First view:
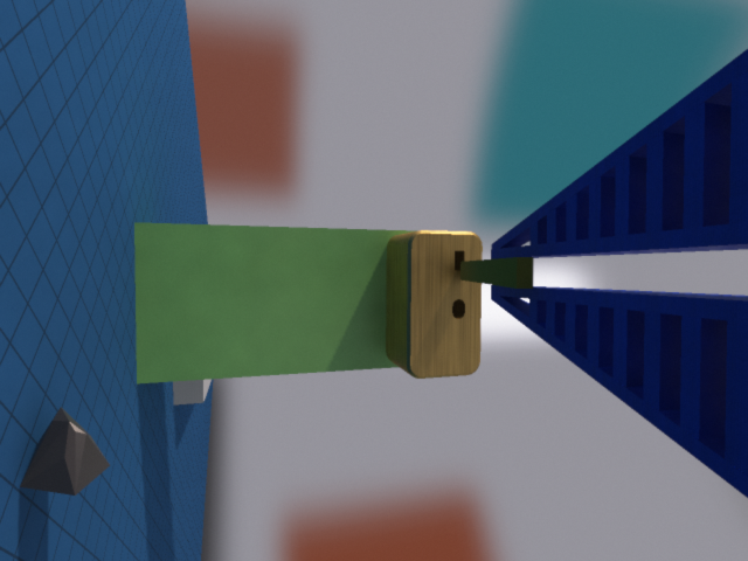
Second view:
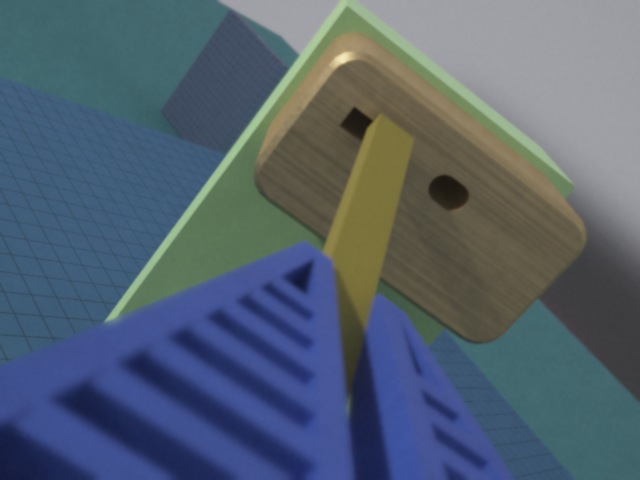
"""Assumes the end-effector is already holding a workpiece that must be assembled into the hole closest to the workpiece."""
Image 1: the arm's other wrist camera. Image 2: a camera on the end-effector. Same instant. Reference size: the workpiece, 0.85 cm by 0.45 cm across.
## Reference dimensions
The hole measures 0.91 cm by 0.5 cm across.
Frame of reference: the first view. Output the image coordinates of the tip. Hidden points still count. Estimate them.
(465, 270)
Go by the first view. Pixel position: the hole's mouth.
(459, 260)
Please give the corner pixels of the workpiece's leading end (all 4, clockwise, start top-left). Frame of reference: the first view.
(460, 261), (470, 261), (470, 280), (460, 280)
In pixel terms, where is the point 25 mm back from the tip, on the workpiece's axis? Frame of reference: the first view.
(477, 271)
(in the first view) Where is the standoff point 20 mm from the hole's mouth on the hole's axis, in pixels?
(481, 260)
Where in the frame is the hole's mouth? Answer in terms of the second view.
(364, 129)
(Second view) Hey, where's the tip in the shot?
(390, 133)
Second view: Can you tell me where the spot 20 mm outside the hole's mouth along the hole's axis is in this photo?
(366, 155)
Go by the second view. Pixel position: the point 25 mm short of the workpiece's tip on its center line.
(371, 196)
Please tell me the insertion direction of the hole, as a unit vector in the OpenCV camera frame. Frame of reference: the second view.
[0.03, -0.37, 0.93]
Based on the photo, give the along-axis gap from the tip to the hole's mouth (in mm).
0.8
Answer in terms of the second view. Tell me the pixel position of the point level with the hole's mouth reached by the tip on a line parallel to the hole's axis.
(390, 132)
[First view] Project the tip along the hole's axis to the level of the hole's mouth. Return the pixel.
(464, 270)
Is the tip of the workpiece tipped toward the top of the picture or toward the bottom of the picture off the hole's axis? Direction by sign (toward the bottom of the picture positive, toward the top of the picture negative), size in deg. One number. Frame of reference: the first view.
0
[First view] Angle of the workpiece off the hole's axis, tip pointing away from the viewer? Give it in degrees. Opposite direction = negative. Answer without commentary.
17
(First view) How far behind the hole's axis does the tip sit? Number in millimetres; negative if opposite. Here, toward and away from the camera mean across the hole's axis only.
2.7
